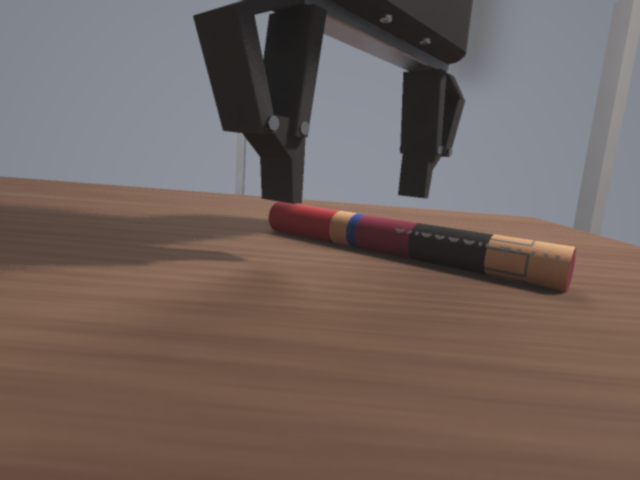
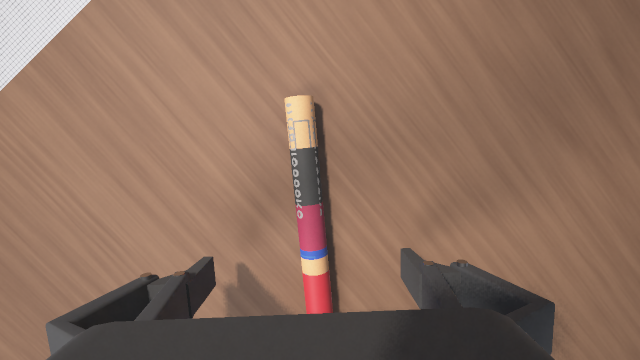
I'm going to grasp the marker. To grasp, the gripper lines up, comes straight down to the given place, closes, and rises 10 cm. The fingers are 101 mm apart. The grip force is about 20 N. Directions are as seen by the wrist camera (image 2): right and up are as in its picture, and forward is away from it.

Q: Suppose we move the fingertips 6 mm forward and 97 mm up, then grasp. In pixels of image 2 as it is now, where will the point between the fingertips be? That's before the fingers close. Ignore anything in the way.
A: (307, 91)

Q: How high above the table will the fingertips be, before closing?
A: 4 mm

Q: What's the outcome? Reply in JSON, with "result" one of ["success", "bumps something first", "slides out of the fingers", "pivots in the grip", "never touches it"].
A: {"result": "success"}

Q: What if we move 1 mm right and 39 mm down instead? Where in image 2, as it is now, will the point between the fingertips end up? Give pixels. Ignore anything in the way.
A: (308, 338)

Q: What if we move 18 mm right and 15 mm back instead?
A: (343, 276)

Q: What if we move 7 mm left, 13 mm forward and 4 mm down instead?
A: (297, 266)
